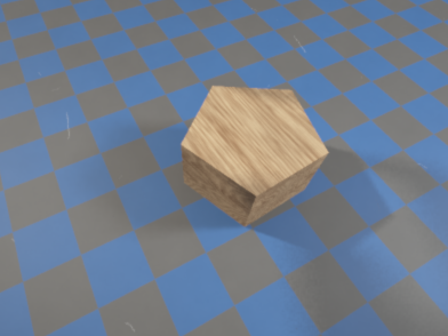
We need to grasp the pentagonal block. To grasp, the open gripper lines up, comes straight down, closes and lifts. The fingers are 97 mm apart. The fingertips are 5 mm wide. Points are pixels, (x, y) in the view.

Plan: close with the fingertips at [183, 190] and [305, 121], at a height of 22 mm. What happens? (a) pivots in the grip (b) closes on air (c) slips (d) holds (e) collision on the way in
d
